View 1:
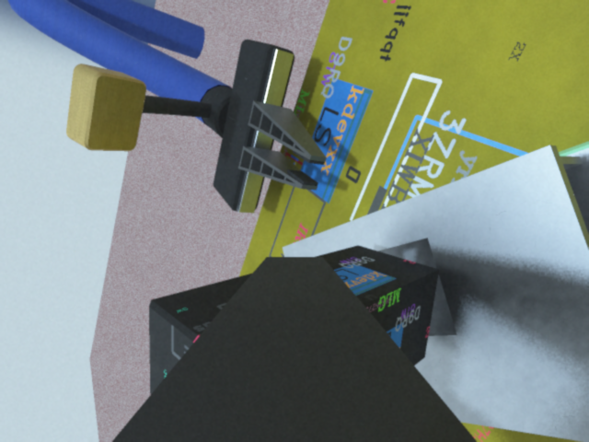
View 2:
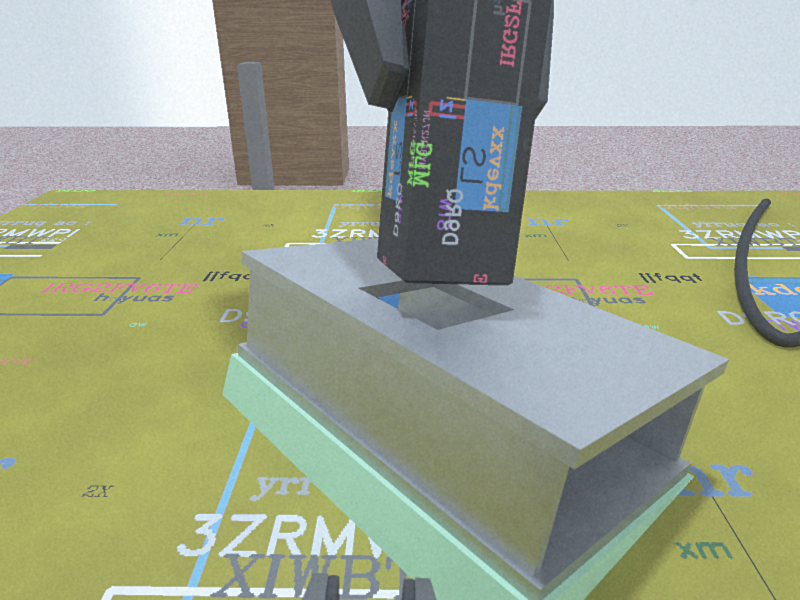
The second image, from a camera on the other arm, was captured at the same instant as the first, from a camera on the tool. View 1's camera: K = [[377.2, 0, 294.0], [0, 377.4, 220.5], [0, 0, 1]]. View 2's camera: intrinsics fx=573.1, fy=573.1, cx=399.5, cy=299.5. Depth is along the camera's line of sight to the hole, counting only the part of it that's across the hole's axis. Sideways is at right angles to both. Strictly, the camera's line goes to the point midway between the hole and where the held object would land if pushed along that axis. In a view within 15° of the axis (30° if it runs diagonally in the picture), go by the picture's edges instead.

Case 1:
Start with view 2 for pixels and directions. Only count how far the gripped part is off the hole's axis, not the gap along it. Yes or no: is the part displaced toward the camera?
No
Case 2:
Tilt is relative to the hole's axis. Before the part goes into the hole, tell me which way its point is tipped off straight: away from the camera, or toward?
Toward
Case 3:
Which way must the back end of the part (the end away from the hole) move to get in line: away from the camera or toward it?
Toward it
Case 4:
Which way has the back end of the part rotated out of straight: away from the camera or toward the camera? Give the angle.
Away from the camera, 6°
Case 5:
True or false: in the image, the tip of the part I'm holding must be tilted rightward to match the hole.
False
